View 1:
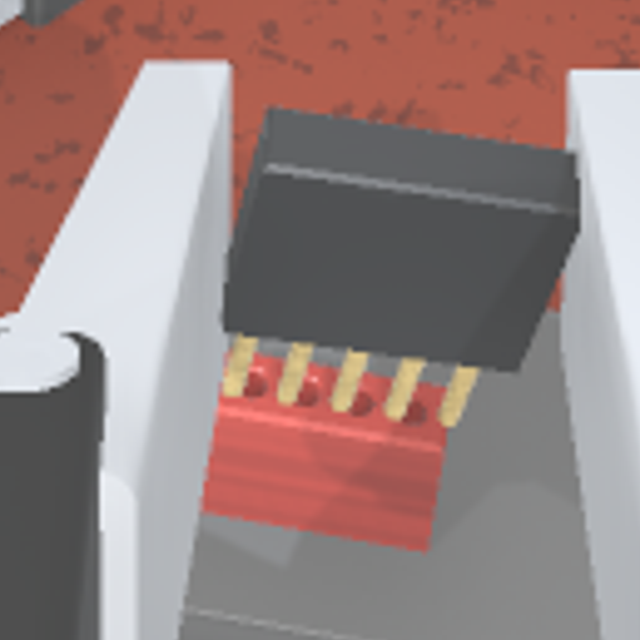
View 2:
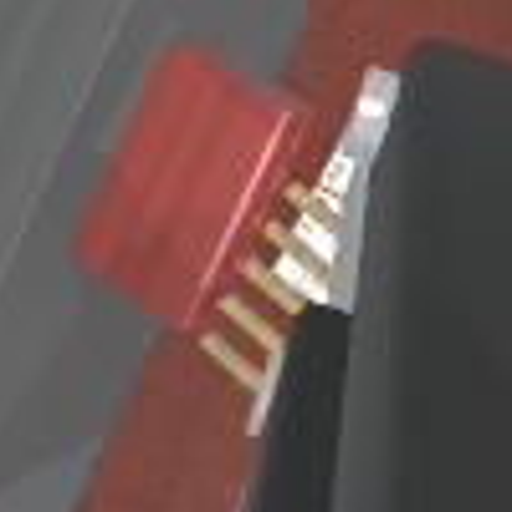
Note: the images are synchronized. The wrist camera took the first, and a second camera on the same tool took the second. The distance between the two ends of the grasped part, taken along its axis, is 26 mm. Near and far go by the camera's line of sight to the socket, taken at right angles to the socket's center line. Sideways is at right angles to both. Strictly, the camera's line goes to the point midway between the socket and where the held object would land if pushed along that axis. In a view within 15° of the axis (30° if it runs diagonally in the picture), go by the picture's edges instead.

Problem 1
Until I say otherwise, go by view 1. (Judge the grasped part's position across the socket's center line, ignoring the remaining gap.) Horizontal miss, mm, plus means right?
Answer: 2 mm
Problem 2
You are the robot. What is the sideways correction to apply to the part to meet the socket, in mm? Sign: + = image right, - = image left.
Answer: -2 mm
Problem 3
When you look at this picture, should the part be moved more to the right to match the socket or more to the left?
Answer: left
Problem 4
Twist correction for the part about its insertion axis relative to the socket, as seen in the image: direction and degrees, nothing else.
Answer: clockwise 7°
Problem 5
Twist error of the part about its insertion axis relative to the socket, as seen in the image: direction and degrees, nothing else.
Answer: counterclockwise 7°
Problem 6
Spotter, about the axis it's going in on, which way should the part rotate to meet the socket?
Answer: Clockwise
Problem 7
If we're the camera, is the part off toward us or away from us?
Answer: toward us
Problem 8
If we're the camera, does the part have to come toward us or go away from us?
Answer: away from us
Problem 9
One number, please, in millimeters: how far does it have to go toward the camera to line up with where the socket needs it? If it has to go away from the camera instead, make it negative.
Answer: -2 mm
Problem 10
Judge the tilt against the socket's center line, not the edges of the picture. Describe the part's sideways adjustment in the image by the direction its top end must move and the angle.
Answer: Left, 7°
